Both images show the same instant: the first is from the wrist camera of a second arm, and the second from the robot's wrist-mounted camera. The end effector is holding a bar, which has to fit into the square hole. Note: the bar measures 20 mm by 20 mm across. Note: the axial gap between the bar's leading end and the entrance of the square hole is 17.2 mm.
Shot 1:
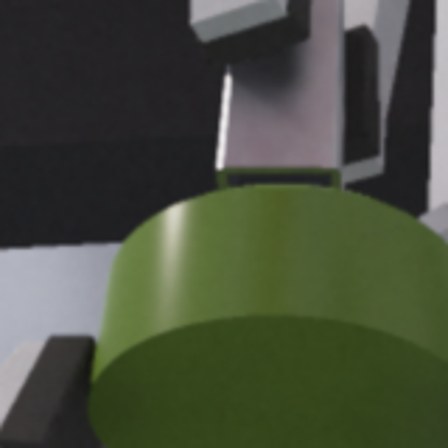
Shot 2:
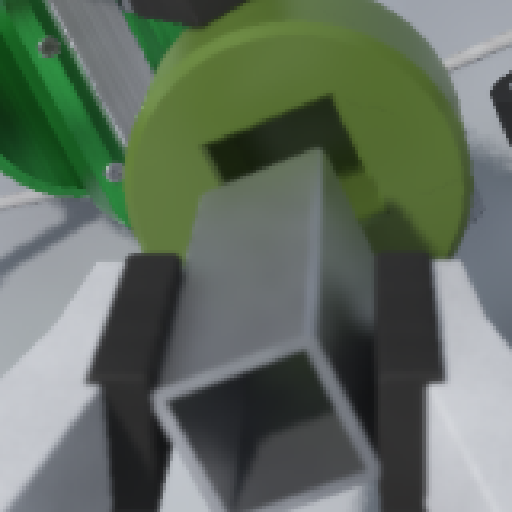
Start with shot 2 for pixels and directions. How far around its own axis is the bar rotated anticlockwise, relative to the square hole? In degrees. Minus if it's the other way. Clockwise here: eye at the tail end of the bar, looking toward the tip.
0
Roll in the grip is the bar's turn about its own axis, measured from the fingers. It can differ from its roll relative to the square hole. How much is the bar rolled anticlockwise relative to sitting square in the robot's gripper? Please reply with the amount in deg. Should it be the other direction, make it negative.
23
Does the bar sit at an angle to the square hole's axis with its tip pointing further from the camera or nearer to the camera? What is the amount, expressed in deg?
0 degrees
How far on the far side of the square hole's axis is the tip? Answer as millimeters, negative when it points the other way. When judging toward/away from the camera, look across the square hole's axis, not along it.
0.1
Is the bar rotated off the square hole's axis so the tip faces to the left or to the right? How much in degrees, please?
0 degrees
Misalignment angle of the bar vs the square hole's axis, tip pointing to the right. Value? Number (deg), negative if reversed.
0
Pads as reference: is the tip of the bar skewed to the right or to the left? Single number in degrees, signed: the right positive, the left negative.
0
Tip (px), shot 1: (281, 206)
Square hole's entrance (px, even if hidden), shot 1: (278, 294)
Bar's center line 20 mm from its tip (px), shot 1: (286, 118)
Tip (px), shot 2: (287, 228)
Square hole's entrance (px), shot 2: (295, 181)
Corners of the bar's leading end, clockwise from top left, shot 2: (196, 196), (322, 145), (376, 261), (253, 308)
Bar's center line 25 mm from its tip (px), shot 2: (279, 312)
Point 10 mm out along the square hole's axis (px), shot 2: (293, 208)
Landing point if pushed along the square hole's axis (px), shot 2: (292, 181)
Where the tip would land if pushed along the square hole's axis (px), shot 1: (276, 292)
